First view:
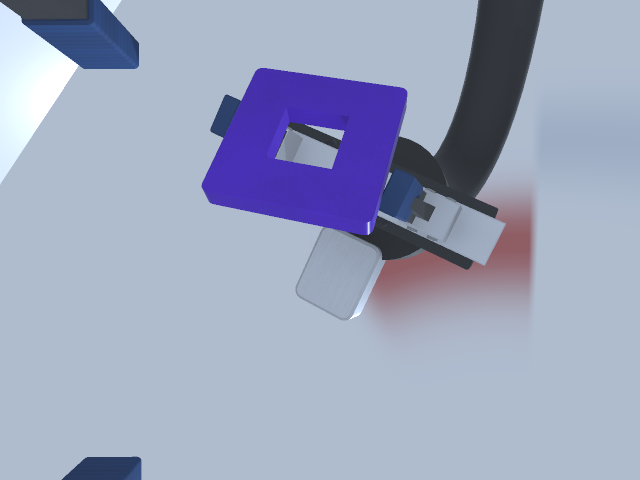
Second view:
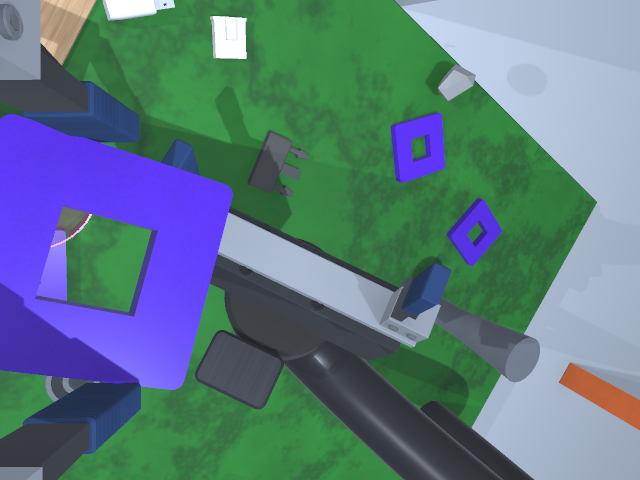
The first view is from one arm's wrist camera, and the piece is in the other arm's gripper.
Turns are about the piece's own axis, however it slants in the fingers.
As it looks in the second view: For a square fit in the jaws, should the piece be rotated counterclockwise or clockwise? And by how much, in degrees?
15° counterclockwise

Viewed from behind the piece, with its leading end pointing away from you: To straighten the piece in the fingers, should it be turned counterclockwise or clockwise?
counterclockwise
